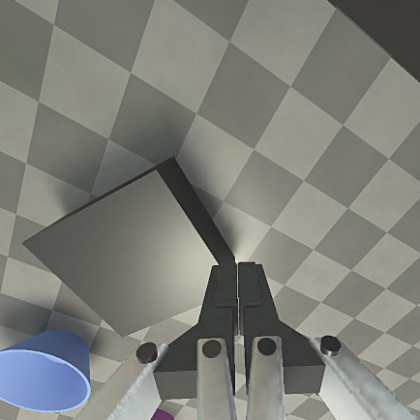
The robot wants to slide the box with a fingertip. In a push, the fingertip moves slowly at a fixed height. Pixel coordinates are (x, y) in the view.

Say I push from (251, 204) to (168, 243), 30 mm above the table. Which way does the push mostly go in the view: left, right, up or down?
left

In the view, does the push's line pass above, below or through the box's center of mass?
Through it

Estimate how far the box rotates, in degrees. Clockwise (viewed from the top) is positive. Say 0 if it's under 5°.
0
